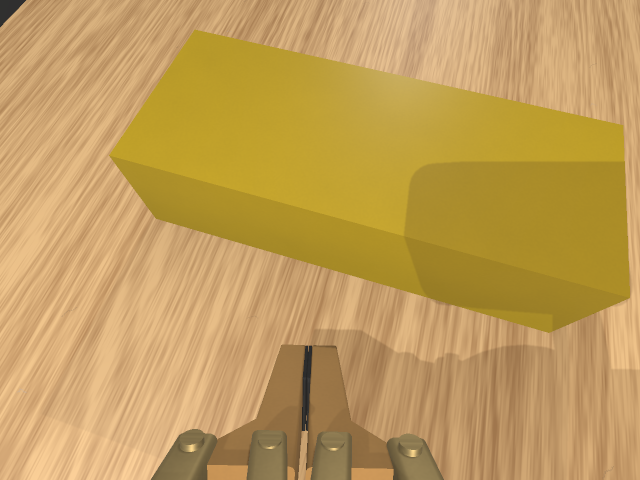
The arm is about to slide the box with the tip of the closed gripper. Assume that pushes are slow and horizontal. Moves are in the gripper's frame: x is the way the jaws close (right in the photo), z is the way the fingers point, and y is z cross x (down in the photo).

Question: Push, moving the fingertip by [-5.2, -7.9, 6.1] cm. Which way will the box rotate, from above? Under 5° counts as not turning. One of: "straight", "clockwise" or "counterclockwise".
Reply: clockwise

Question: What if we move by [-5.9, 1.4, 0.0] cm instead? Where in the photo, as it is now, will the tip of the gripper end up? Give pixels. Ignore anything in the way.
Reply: [122, 405]
